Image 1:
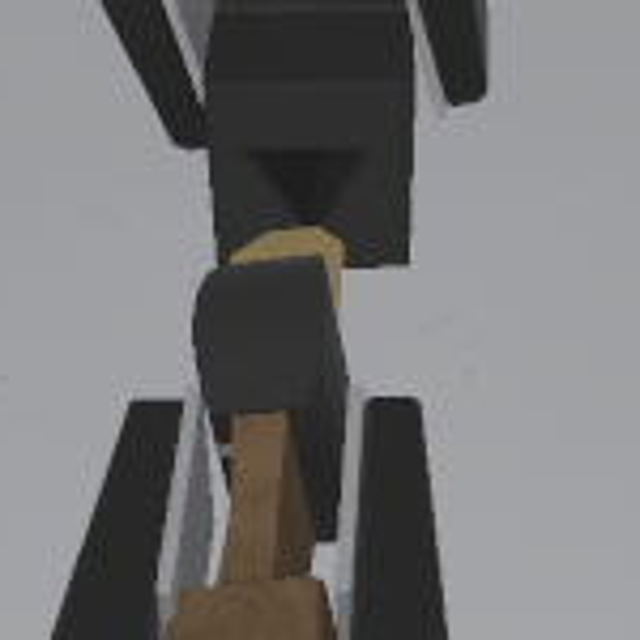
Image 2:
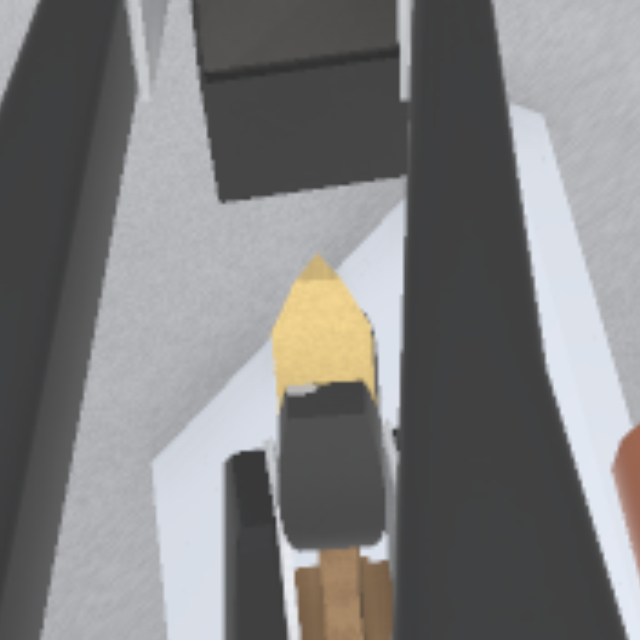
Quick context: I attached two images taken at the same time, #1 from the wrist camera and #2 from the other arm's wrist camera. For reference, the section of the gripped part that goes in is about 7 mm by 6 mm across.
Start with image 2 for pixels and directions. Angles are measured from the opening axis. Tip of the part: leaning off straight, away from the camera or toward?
Toward

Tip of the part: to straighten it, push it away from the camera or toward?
Away

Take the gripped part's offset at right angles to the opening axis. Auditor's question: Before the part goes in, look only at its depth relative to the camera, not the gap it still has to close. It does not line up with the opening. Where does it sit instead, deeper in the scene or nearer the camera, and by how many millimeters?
Nearer the camera, 2.2 mm

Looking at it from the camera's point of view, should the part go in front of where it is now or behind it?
behind
